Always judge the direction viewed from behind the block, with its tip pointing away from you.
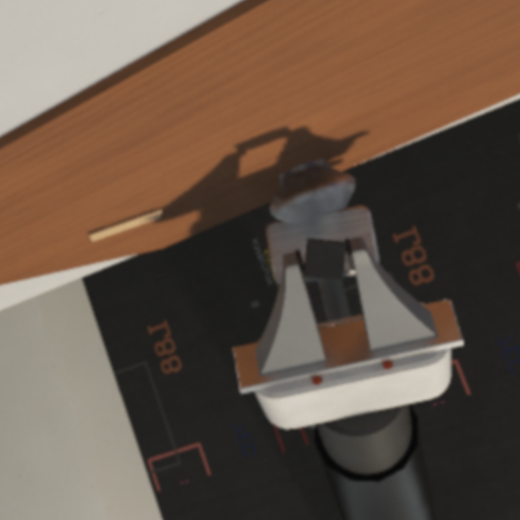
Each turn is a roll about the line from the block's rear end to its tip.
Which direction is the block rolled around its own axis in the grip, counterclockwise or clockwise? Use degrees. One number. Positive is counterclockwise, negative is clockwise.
19
